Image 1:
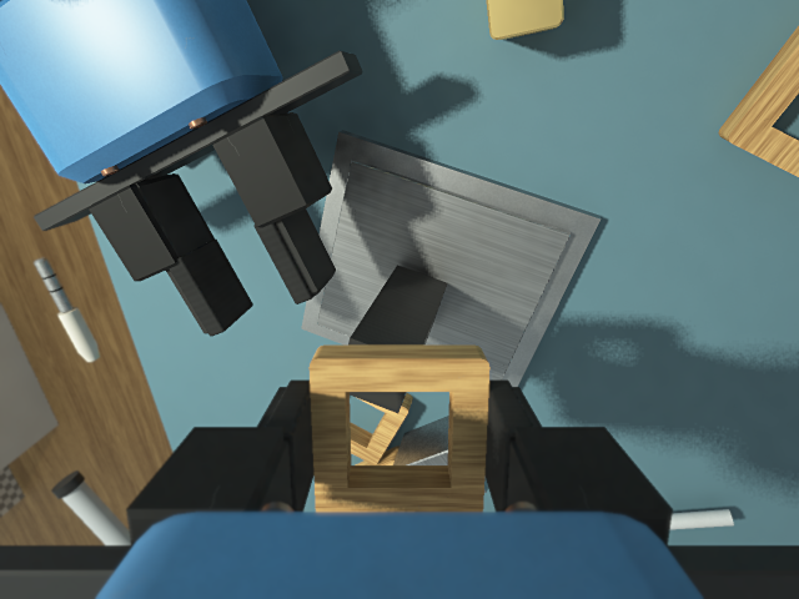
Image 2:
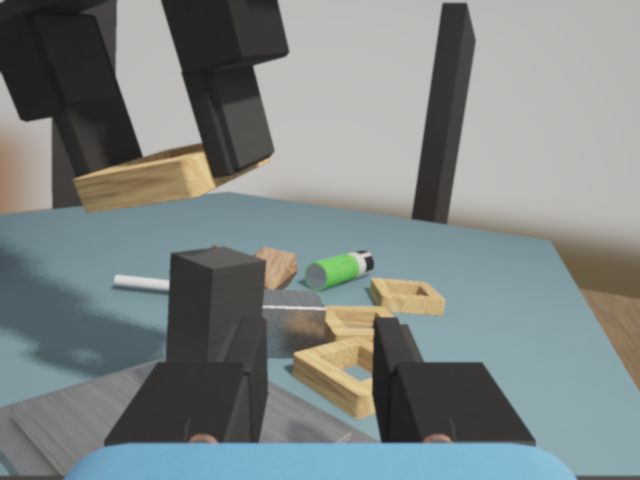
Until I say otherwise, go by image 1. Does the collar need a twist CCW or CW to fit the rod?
It needs a 17° twist CW.
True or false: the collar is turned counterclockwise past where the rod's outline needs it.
True
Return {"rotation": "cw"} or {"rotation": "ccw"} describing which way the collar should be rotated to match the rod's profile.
{"rotation": "cw"}
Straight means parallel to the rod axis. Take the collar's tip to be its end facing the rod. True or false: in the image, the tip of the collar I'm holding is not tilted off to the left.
False
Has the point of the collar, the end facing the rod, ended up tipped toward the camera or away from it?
Away from it
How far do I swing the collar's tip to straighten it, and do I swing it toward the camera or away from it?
18°, toward the camera
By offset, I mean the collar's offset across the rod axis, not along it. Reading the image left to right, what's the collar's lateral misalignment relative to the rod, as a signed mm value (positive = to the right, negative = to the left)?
+11.7 mm
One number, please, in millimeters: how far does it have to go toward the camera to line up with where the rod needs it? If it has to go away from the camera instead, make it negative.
-7.1 mm
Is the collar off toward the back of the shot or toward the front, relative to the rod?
Toward the front
